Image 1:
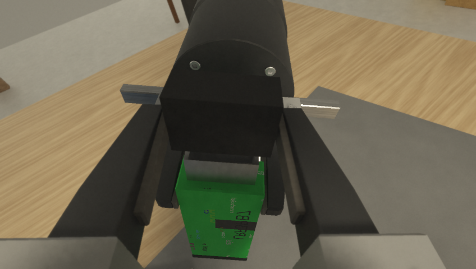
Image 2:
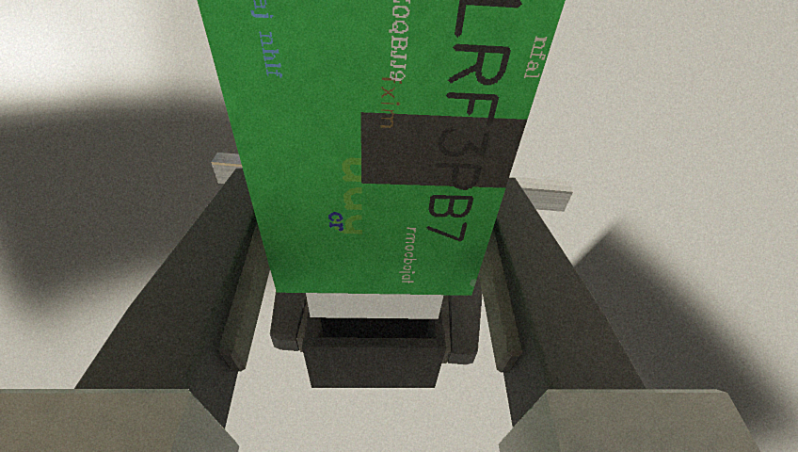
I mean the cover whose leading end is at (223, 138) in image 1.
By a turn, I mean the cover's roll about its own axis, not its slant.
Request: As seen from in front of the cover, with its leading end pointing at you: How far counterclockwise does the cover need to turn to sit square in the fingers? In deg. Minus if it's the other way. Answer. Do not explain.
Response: -4.6

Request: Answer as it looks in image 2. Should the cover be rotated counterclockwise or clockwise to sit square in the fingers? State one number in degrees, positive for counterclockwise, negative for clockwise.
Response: -4.6

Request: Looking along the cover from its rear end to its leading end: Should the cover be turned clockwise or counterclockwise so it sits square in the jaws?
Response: Counterclockwise

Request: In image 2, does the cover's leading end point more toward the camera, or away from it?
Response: Toward

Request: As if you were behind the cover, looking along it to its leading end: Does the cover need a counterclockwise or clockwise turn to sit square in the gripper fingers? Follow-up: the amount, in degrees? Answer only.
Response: Counterclockwise, 4.6°
